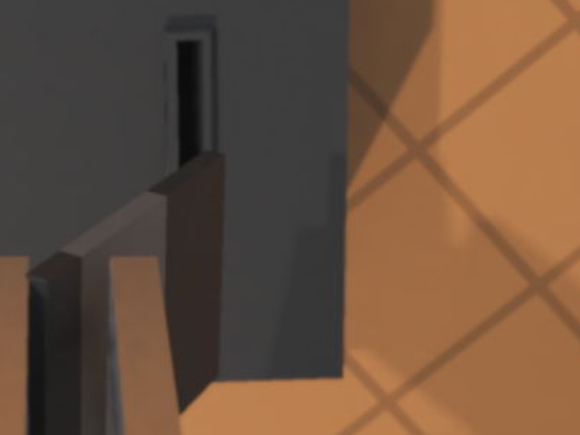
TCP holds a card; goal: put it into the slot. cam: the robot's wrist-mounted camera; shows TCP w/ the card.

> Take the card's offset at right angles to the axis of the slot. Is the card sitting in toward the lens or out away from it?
out
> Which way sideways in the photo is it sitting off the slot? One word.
left
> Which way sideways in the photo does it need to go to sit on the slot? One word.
right
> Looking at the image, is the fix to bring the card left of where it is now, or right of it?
The fix is to bring it right.
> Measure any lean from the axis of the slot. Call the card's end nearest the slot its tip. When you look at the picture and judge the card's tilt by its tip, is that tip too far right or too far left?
The tip is too far right.
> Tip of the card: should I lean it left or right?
Left.
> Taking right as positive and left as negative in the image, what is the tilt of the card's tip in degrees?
32°
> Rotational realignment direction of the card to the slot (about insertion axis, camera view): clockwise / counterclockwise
counterclockwise
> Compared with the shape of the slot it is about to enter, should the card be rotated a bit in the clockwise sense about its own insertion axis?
No
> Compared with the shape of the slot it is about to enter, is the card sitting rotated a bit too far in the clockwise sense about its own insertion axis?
Yes
